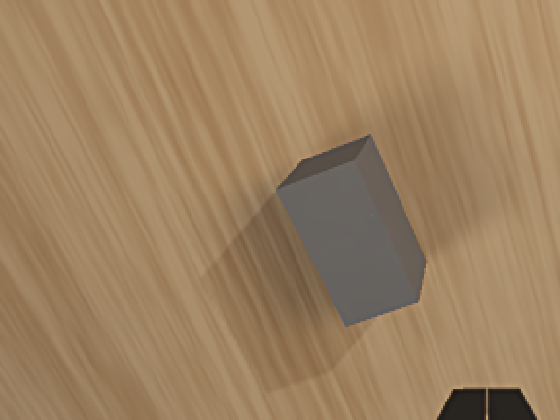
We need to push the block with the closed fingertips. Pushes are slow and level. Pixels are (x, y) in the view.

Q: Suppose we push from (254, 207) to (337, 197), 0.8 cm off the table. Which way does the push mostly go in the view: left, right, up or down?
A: right

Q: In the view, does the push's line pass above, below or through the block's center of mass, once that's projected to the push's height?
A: Above it

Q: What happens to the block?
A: It slides, and turns clockwise by about 30° (seen from above).
